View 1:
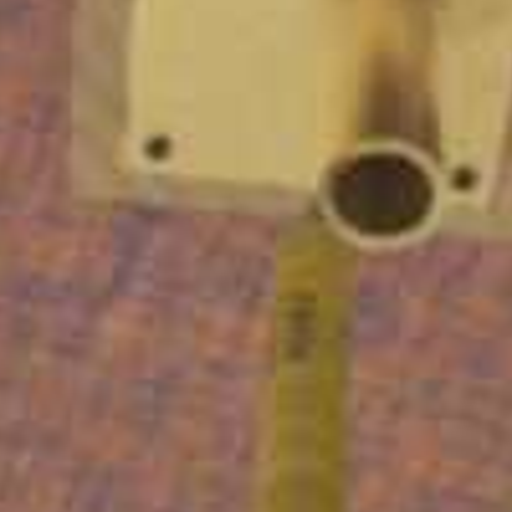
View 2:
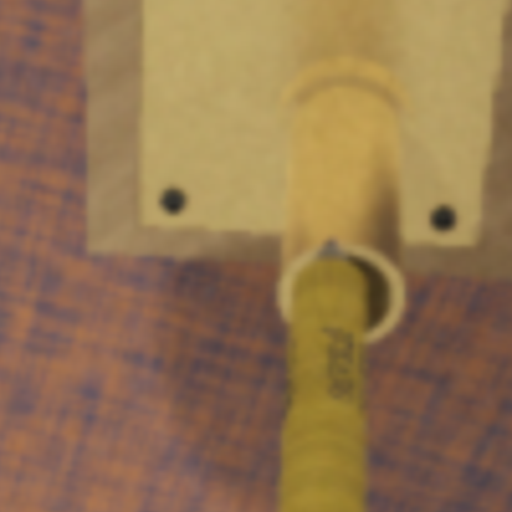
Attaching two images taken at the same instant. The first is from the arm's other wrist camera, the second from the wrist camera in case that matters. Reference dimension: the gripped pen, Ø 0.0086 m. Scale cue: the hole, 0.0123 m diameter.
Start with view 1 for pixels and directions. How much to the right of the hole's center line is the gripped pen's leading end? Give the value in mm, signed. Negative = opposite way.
-8.1
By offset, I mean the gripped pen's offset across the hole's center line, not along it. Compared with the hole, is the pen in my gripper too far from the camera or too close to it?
It's too far from the camera.
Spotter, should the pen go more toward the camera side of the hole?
Yes
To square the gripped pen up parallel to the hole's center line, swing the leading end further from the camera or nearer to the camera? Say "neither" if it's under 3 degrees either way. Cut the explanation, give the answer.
neither
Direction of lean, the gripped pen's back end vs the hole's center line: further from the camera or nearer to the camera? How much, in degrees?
0 degrees
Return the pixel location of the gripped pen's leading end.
(314, 202)
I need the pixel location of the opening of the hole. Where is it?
(382, 195)
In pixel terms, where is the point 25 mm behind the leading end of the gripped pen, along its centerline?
(308, 325)
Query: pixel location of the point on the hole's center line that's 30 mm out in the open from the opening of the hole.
(384, 345)
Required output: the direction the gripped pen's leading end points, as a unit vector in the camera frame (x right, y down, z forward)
[0.02, -0.71, 0.70]
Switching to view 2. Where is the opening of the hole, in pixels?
(341, 296)
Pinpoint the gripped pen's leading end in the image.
(330, 240)
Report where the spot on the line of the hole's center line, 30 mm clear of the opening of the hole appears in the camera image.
(338, 449)
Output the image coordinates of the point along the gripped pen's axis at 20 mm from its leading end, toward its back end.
(327, 336)
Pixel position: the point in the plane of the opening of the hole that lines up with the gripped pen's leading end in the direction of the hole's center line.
(330, 240)
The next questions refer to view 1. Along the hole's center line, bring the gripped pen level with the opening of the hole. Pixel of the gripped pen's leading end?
(314, 201)
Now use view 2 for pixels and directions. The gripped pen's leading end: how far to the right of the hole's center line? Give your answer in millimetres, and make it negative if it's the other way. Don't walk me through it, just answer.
-1.5
